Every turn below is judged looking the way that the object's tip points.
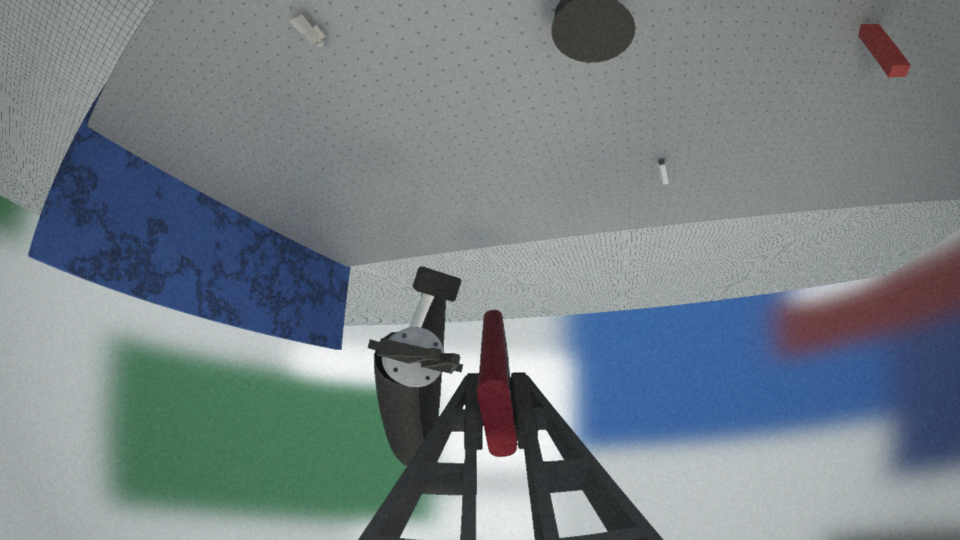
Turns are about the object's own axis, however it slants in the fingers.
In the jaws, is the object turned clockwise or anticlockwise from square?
anticlockwise

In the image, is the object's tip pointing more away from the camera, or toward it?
away

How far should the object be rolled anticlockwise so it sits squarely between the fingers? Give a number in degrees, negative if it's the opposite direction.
-9
